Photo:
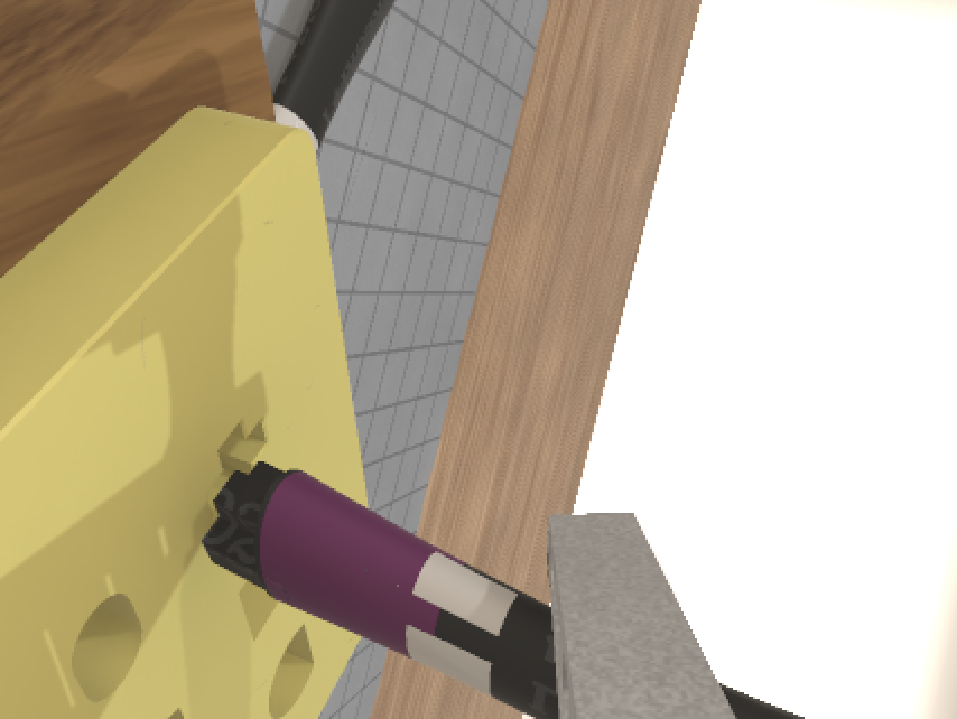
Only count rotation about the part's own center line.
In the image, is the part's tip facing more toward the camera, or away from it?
Away
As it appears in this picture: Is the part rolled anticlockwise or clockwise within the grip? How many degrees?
Anticlockwise, 12.9°
